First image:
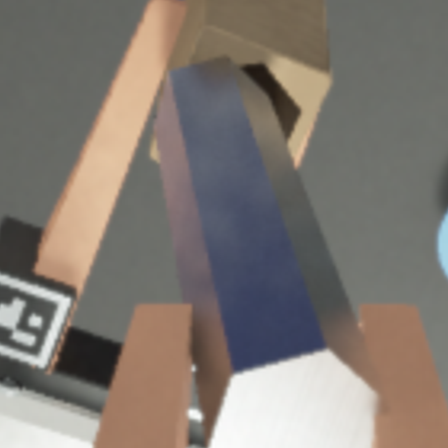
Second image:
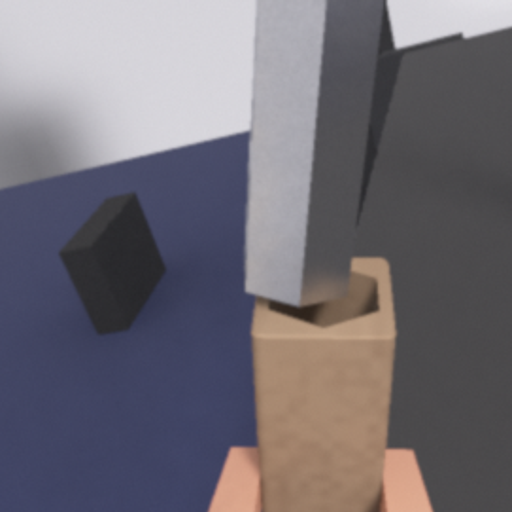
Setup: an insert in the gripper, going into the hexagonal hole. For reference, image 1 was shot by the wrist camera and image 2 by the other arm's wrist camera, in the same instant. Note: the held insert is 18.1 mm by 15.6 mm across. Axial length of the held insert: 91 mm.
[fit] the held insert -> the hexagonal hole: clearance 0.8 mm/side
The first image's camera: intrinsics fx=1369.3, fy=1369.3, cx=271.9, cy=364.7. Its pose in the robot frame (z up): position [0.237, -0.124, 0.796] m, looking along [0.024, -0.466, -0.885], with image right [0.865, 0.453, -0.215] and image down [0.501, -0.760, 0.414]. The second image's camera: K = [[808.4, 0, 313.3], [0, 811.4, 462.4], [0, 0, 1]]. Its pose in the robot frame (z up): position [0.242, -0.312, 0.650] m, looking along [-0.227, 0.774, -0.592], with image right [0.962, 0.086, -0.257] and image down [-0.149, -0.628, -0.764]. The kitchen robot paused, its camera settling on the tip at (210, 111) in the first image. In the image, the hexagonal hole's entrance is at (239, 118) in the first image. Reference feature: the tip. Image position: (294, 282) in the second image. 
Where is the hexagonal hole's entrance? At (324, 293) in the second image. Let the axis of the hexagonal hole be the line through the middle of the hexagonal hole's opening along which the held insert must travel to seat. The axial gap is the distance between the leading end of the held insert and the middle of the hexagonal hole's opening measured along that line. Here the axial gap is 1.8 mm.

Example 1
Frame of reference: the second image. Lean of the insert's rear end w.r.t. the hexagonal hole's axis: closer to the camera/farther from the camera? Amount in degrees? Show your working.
If it were straight, the insert would be seen about 60° from end-on
It's seen about 68° from end-on
Its rear end leans 68 - 60 = 8° farther from the camera, so its tip points closer to the camera
Answer: 8° farther
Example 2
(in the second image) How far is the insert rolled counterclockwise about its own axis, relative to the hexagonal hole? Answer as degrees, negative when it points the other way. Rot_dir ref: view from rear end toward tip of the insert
+6
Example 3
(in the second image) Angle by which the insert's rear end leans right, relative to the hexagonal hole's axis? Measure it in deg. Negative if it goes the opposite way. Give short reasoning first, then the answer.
Tip at (294, 282)
30 mm back along its center line: (312, 73)
If it were straight, that would be at (292, 79)
The difference has a component of 19.8 px right
At about 7.47 px/mm, that's 19.8 / 7.47 = 2.7 mm
Its rear end leans asin(2.7 / 30) = 5° that way, so its tip points left
Answer: +5
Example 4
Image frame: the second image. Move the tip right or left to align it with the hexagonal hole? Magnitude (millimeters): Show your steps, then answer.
Tip at (294, 282), hexagonal hole at (324, 293)
Gap along the axis ≈ 1.8 mm
Pushed straight in, it lands at (294, 292)
Its miss has a component of 29.3 px left
Scale that way ≈ 6.32 px/mm
Offset = 29.3 / 6.32 = 4.6 mm
Answer: 4.6 mm right
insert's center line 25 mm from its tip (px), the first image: (227, 172)
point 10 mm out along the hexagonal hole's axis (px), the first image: (237, 147)
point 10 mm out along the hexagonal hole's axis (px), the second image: (325, 234)
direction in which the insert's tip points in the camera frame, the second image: [-0.09, 0.82, 0.56]
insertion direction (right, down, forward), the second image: [0.00, 0.74, 0.68]
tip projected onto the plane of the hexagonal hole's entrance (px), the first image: (211, 106)
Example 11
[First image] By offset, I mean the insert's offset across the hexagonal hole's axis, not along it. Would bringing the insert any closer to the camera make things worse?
Yes
